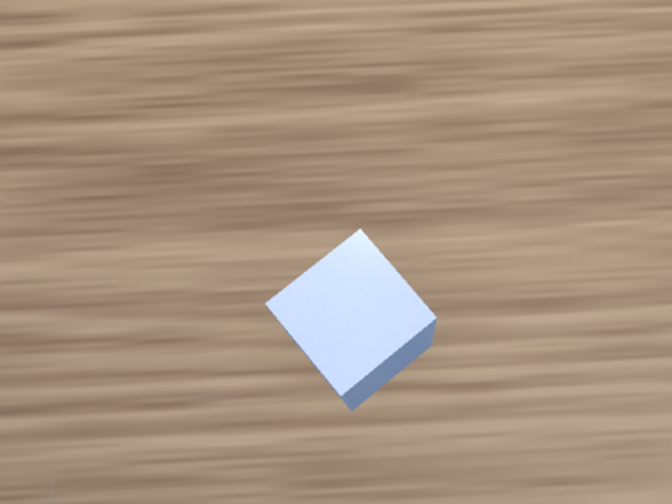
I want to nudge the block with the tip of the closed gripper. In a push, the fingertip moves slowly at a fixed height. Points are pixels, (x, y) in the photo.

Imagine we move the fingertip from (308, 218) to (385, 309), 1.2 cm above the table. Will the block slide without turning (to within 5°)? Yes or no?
No
